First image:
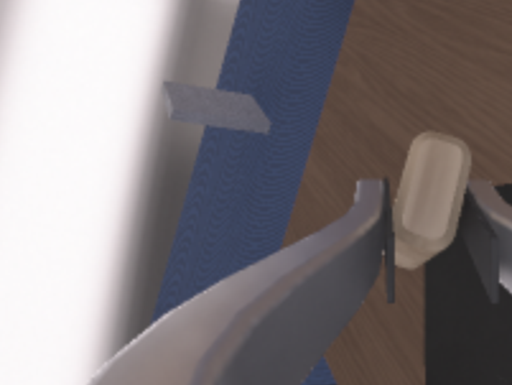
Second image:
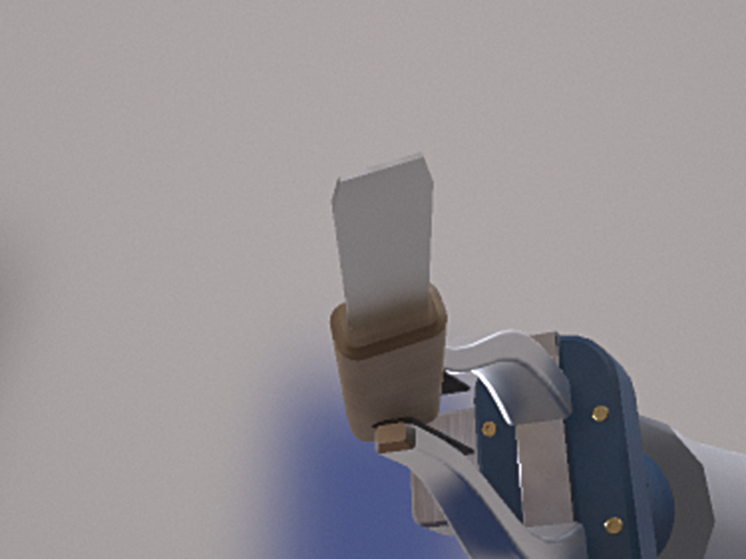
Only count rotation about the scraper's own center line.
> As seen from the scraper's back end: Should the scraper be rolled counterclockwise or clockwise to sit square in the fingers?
Counterclockwise

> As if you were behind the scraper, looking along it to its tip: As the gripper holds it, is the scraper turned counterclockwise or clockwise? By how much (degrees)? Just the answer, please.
Clockwise, 16.6°

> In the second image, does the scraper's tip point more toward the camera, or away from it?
Toward

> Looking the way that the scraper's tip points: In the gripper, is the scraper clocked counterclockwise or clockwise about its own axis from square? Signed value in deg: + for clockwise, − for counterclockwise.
16.6
